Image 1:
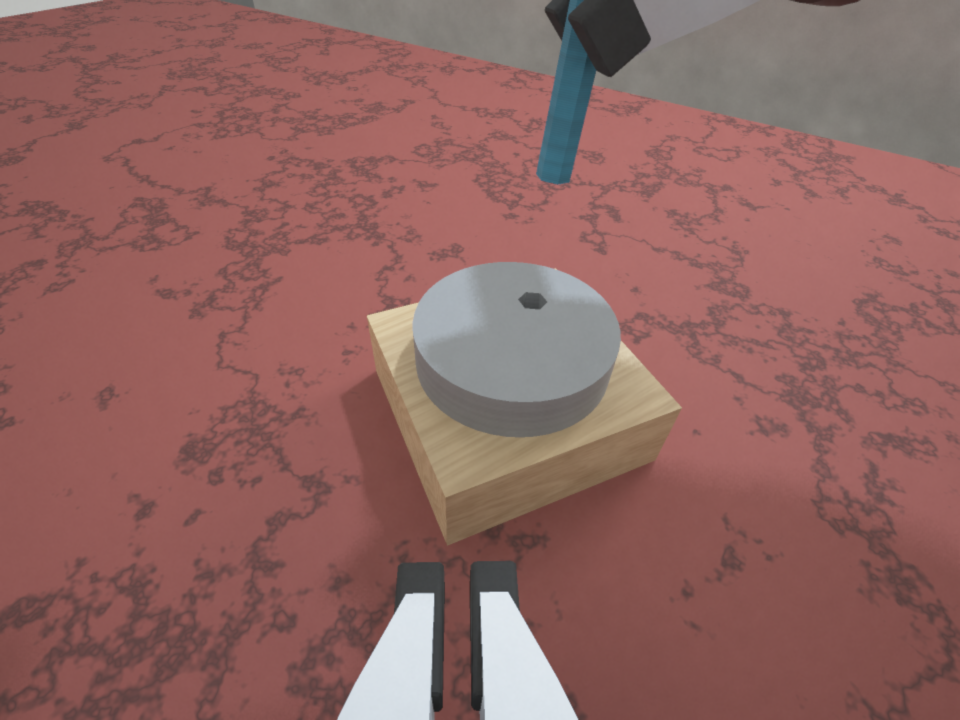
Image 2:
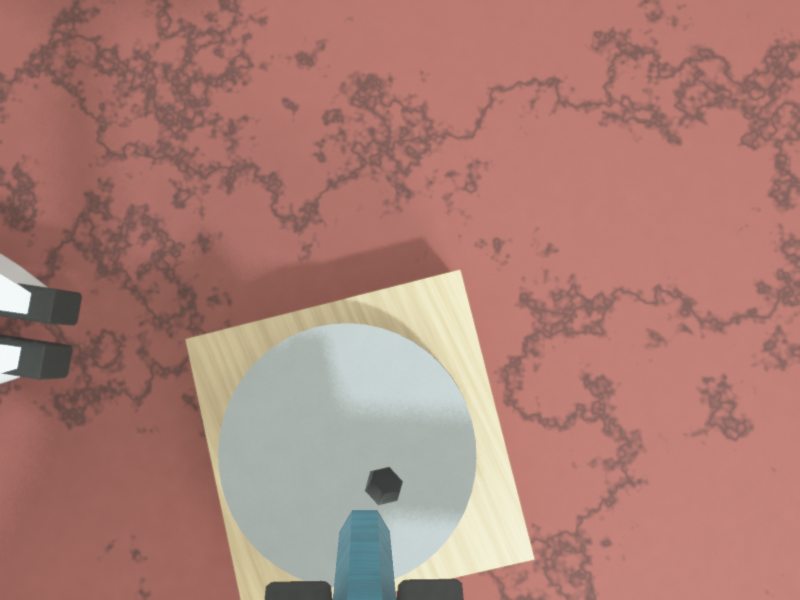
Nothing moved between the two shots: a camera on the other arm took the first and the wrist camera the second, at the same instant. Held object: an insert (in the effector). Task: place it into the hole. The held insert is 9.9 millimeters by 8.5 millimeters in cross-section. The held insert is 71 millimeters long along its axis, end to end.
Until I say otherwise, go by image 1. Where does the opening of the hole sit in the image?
[532, 300]
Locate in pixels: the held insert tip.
[552, 178]
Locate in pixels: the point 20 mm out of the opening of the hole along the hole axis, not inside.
[539, 250]
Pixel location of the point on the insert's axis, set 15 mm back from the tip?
[564, 121]
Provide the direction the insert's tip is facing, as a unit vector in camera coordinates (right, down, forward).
[-0.13, 0.78, 0.61]
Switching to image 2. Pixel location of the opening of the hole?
[383, 485]
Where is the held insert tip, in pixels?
[364, 531]
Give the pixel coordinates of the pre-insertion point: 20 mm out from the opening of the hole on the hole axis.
[375, 501]
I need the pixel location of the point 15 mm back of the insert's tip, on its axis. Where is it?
[364, 562]
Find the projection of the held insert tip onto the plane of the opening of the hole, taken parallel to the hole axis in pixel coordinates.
[384, 490]
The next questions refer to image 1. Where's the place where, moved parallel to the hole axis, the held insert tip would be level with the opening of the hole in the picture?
[535, 299]
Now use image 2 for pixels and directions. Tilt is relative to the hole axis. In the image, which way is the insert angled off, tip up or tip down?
Tip up
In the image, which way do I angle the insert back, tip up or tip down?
Tip down
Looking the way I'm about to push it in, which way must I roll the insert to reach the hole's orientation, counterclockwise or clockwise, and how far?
Counterclockwise, 14°.
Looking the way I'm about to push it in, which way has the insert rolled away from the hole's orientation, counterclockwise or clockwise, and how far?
Clockwise, 14°.
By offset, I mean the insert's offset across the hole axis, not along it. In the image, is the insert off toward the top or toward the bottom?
Bottom
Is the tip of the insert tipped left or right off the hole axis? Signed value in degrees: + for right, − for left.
-7
